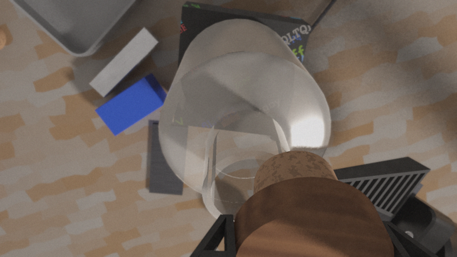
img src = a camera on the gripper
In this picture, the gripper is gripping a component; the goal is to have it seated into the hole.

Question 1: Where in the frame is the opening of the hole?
[251, 192]

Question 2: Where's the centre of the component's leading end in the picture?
[294, 183]

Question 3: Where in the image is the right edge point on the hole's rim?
[292, 185]

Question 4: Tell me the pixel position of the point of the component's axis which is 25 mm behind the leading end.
[305, 239]

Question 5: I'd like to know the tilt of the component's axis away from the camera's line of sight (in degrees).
41°

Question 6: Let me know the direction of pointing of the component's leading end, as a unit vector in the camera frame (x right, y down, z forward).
[0.05, -0.51, 0.86]

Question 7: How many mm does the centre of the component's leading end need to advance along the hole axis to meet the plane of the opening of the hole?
3 mm

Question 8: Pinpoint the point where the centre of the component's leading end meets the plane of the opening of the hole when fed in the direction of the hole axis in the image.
[292, 178]

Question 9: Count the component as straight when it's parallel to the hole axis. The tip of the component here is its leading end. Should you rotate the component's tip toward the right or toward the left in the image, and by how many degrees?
Toward the left, 4°

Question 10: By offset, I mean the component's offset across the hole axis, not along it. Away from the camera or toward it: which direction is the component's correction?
Away from the camera.

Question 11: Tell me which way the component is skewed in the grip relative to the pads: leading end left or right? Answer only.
right

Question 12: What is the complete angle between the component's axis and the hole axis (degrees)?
4°
